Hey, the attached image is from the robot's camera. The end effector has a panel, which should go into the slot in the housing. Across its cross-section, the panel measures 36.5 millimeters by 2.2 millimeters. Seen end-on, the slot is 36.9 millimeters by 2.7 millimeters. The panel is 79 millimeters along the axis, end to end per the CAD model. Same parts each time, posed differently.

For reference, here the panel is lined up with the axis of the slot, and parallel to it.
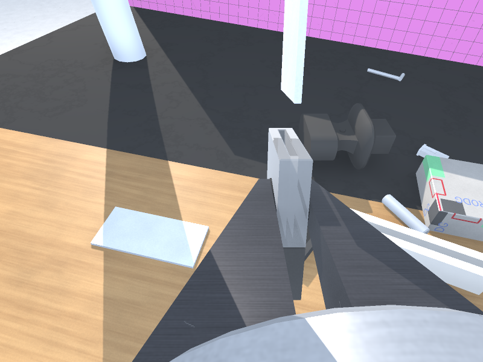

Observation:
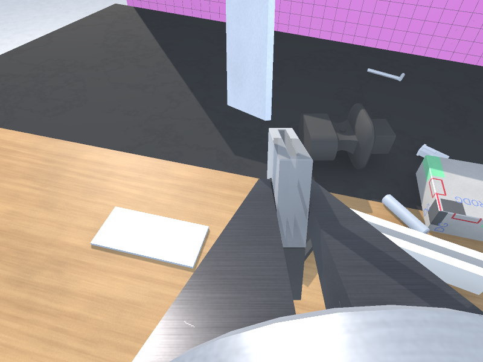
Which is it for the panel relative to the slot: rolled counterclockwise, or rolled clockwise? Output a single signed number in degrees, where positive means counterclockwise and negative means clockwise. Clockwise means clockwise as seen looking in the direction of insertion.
23

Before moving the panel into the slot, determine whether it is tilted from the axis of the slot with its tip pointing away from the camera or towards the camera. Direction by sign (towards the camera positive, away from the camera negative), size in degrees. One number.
0

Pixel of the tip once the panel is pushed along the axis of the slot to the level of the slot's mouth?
(246, 135)

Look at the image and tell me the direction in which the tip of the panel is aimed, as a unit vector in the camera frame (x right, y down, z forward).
[0.00, 0.93, 0.38]

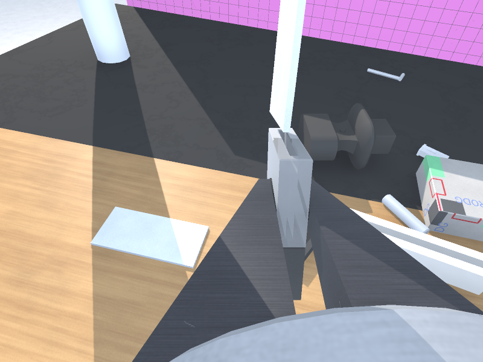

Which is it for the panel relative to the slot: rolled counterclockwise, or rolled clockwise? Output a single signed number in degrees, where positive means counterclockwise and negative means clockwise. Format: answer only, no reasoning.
2

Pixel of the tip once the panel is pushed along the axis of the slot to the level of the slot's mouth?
(277, 138)

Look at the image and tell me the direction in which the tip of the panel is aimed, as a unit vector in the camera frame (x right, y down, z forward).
[-0.07, 0.92, 0.38]

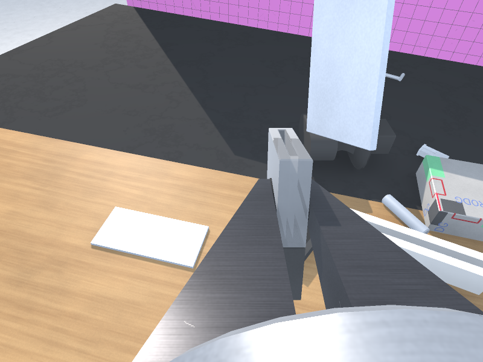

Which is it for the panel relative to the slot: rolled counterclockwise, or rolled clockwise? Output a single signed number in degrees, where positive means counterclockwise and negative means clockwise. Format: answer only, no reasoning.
19

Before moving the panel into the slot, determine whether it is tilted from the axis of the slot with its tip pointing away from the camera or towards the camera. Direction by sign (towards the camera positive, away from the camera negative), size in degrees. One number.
4

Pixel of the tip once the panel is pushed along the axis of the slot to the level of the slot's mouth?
(335, 149)

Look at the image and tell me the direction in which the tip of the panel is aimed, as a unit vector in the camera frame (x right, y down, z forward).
[0.00, 0.95, 0.31]

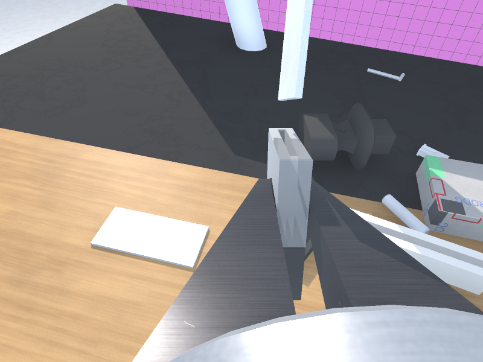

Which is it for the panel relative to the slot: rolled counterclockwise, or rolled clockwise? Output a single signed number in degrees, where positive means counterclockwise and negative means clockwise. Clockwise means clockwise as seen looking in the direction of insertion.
2

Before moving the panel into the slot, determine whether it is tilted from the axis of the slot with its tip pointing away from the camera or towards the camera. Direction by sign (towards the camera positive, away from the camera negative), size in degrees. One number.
10

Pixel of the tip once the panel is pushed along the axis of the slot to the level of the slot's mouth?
(286, 139)

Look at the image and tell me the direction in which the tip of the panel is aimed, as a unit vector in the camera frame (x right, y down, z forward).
[-0.07, 0.97, 0.22]
